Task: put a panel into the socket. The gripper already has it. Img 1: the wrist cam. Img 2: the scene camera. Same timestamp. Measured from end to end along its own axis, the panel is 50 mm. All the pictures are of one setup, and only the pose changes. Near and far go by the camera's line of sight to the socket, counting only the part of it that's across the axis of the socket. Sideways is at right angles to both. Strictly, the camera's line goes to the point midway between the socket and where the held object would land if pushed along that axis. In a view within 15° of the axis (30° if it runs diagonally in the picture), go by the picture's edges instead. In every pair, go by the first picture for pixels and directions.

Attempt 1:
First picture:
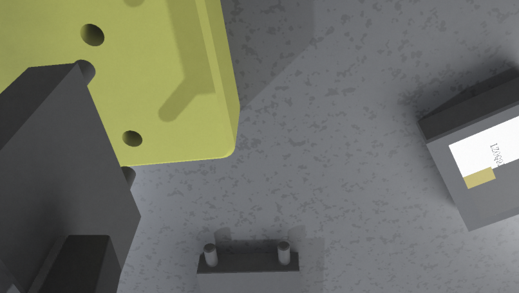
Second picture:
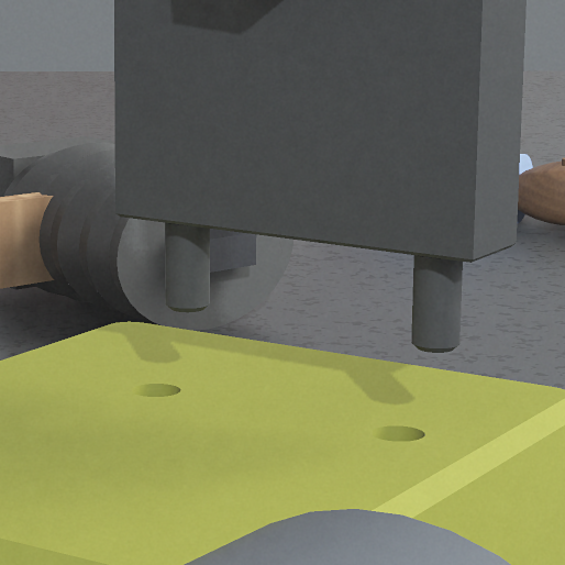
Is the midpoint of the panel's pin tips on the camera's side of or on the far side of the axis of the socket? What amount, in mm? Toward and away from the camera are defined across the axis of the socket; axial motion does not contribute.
2.7 mm to the far side
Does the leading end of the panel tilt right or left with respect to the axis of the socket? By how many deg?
0°
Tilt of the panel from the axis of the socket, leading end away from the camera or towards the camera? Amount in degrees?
0°
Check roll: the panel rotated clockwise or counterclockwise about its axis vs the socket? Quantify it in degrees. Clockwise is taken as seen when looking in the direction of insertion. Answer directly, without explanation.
1° clockwise
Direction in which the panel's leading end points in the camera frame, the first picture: [0.01, -0.59, 0.81]
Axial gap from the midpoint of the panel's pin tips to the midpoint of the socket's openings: 10.0 mm

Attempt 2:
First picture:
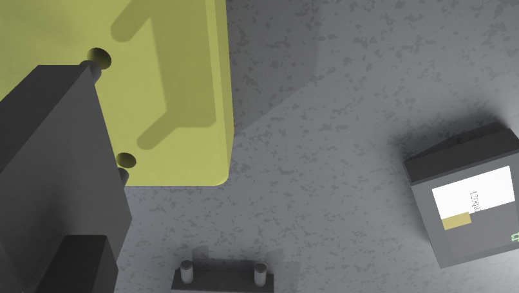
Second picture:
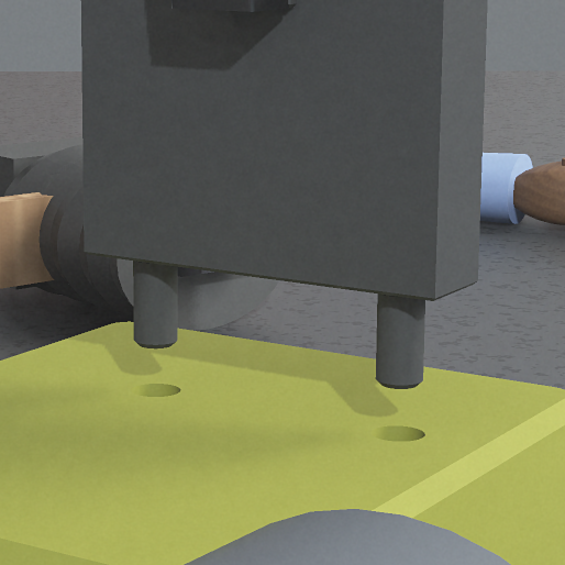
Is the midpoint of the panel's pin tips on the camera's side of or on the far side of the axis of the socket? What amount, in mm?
0.0 mm
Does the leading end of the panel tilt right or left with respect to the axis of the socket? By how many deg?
0°
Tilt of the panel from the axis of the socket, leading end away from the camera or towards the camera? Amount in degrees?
0°
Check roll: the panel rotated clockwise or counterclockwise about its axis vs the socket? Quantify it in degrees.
0°
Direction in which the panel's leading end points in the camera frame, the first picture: [0.00, -0.58, 0.81]
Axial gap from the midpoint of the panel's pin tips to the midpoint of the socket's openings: 5.4 mm

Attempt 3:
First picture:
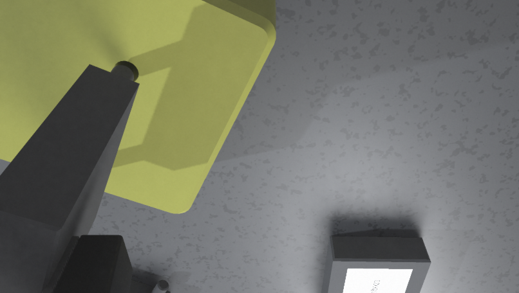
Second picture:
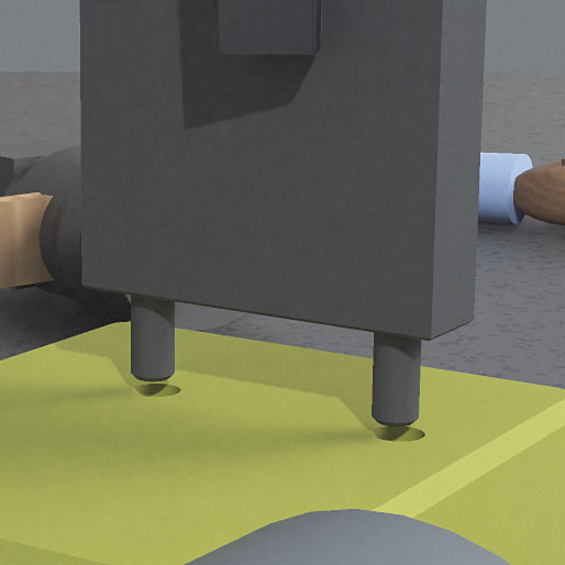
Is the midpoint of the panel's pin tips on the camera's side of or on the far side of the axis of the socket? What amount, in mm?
0.2 mm to the camera's side
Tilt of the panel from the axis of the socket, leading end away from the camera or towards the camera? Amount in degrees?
0°
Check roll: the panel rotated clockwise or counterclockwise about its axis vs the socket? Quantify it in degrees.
0°
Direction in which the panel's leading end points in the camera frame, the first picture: [0.00, -0.59, 0.81]
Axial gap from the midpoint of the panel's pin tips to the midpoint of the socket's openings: 1.4 mm

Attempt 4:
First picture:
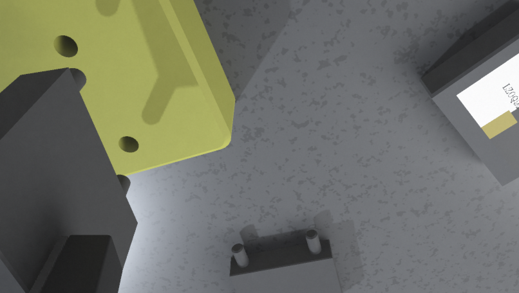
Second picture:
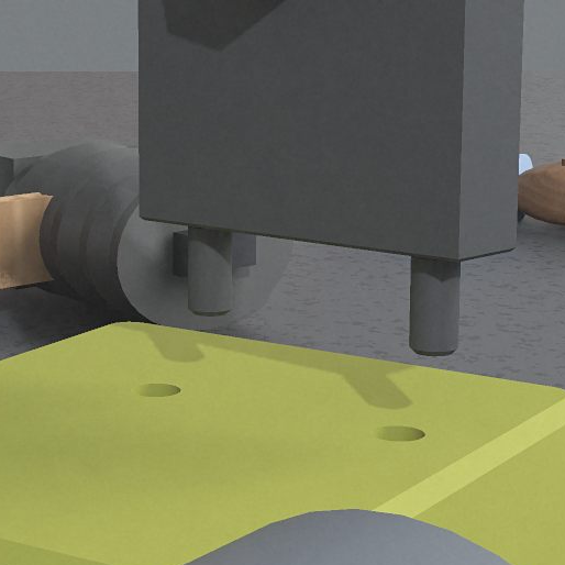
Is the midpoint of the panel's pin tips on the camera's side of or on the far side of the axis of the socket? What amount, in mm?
2.1 mm to the far side
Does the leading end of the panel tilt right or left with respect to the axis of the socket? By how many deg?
0°
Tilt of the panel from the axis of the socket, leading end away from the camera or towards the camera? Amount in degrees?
2° away
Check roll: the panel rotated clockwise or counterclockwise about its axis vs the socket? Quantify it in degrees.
10° clockwise
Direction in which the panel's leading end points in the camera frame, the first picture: [-0.04, -0.54, 0.84]
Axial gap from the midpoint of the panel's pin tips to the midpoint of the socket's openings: 9.5 mm

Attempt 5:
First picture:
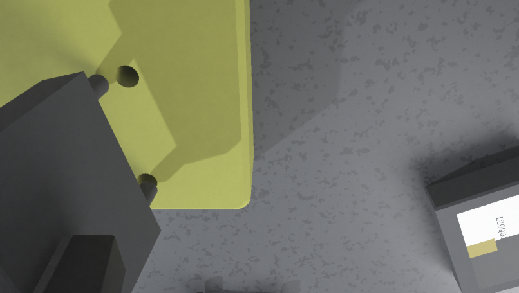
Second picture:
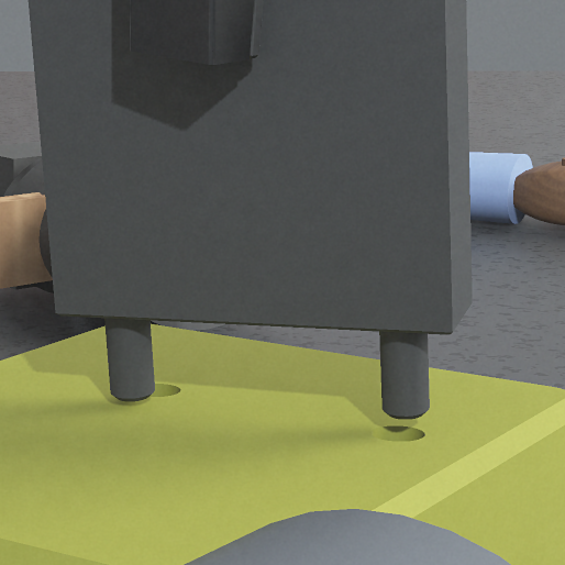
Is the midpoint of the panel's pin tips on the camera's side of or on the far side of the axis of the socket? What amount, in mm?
2.1 mm to the far side
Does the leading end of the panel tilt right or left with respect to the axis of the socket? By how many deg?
5° right
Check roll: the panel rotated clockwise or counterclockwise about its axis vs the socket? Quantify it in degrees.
14° counterclockwise
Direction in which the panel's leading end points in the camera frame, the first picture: [0.10, -0.50, 0.86]
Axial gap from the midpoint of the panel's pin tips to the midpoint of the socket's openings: 1.5 mm
